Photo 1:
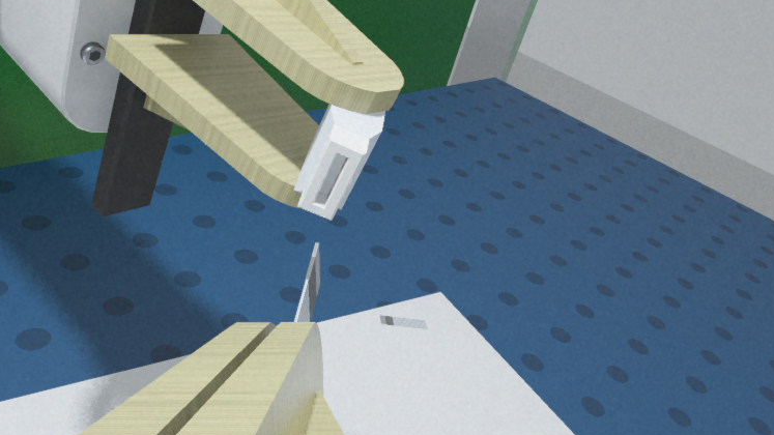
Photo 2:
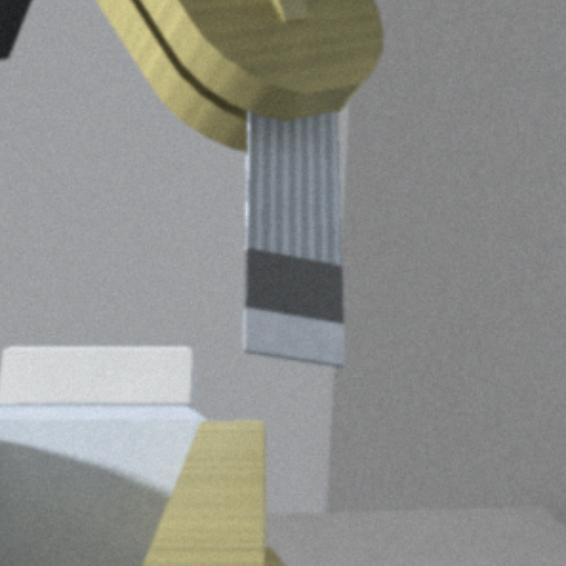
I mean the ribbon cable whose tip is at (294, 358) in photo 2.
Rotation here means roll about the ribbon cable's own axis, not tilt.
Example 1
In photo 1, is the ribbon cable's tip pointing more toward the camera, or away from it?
away
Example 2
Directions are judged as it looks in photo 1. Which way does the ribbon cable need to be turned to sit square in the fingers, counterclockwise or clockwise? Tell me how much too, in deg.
counterclockwise, 3°
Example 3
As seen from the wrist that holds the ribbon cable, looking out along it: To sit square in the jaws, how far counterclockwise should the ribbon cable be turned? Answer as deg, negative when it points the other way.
+3
